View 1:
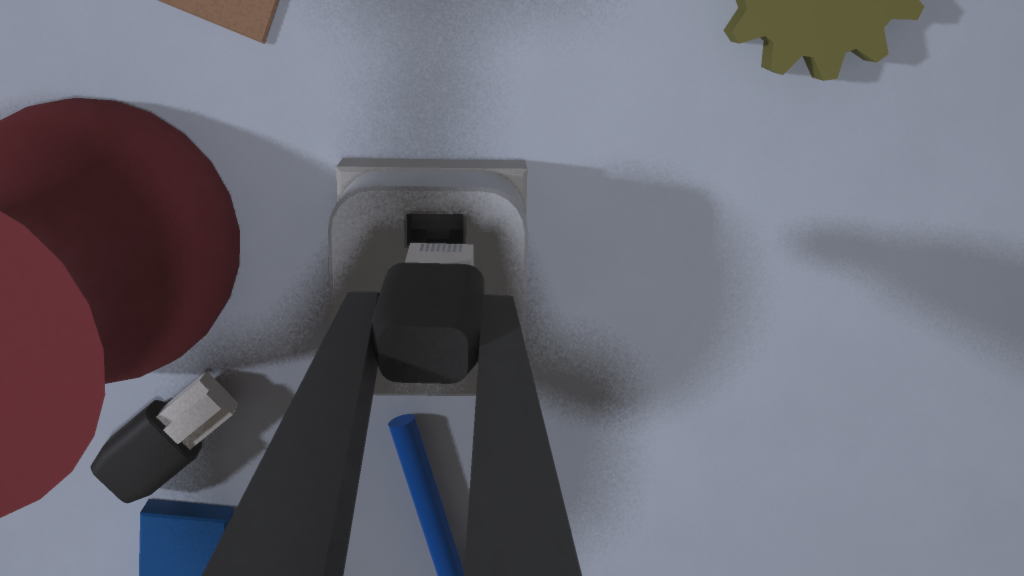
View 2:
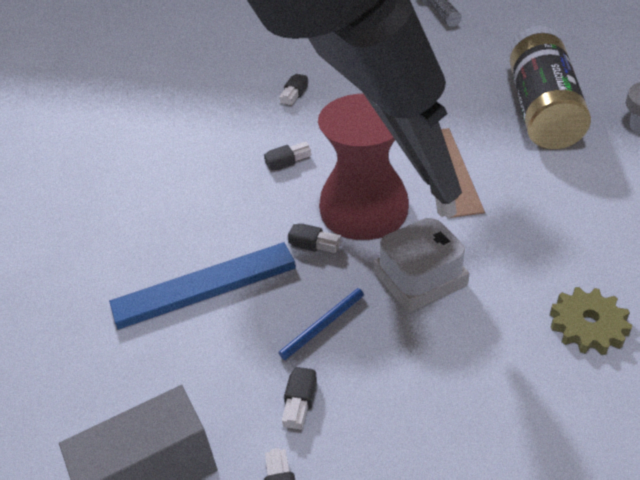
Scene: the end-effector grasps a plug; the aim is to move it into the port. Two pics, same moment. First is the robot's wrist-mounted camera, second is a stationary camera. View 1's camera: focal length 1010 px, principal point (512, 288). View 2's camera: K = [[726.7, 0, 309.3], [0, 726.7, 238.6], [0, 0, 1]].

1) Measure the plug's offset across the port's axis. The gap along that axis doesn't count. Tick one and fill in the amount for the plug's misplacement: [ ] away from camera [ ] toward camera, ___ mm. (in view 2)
Toward camera, 1 mm
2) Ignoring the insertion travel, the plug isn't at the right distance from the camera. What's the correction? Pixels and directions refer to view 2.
Move it farther from the camera.
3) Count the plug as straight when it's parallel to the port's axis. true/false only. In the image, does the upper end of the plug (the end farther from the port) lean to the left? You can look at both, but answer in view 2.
true
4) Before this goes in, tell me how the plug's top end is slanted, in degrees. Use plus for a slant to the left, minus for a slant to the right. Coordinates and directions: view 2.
+8°
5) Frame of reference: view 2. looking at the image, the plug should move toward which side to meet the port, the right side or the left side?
the left side
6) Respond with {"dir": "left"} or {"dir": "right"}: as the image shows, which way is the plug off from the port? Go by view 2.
{"dir": "right"}
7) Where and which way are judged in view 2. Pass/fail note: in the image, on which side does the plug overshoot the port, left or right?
Right
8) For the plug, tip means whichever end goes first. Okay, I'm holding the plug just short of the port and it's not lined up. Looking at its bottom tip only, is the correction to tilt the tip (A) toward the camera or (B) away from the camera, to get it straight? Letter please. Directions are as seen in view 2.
A
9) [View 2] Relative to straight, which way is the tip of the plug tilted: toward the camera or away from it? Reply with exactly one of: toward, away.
away
